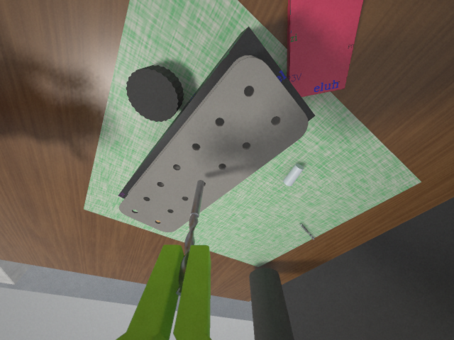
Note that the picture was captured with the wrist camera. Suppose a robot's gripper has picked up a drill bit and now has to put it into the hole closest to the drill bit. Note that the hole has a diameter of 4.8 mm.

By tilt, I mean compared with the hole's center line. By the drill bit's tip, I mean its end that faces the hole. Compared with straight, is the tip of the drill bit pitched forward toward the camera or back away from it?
The tip is pitched back away from the camera.
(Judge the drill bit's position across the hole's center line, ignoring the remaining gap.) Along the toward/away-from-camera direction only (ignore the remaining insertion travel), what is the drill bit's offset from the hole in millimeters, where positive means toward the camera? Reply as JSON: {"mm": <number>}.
{"mm": 6.7}
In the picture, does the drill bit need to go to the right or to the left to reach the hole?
It needs to go to the right.
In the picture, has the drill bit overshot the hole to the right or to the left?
It has overshot to the left.
